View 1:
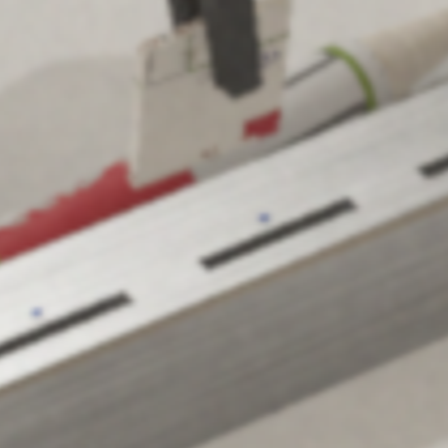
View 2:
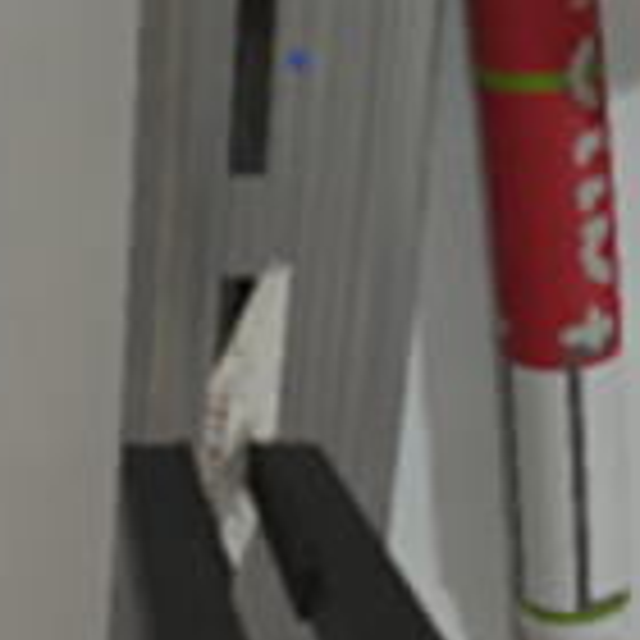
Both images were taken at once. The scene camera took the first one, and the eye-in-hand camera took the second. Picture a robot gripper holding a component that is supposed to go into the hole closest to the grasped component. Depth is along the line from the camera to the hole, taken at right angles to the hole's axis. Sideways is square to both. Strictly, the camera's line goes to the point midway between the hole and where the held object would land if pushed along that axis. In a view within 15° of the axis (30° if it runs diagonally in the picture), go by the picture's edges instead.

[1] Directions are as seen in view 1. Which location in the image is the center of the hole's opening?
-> [278, 233]

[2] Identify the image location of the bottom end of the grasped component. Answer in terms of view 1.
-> [204, 155]

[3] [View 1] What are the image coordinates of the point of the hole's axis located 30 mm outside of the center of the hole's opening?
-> [253, 71]

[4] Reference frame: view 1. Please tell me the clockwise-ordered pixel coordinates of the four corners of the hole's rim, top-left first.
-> [194, 259], [347, 195], [361, 208], [207, 273]

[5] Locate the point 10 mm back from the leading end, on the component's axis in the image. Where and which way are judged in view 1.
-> [208, 114]

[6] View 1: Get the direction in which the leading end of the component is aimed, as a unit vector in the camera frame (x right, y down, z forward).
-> [-0.18, 0.71, 0.68]

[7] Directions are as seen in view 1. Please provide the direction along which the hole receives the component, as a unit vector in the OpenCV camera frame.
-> [0.05, 0.89, 0.46]

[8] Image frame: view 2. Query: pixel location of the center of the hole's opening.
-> [231, 385]

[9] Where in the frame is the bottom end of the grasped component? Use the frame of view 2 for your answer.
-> [271, 371]

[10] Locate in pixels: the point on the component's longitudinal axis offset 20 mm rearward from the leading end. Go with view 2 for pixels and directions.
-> [235, 453]

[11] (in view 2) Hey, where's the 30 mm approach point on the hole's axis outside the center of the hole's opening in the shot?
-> [283, 504]

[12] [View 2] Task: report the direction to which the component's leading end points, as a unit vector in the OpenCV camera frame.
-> [0.34, -0.42, 0.84]

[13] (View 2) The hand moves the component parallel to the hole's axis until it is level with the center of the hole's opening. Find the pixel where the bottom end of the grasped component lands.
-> [238, 305]

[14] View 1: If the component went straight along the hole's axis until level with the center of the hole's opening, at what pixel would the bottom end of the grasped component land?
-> [221, 257]

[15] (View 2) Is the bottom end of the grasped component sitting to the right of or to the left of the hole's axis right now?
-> right

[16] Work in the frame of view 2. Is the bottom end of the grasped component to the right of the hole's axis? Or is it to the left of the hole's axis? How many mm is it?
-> 4.5 mm right

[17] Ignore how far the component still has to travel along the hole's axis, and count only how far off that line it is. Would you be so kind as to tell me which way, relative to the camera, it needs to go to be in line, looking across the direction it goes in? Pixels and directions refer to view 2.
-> Away from the camera

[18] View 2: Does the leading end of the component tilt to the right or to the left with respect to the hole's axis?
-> right

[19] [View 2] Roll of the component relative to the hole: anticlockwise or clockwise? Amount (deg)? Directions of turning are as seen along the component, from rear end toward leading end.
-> 0.0 deg

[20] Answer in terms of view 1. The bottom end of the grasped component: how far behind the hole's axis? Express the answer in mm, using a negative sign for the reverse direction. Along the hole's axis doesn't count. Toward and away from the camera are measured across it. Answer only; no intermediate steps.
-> -3.5

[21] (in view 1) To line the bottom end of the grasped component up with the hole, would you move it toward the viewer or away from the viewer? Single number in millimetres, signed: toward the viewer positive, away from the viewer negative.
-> -3.5
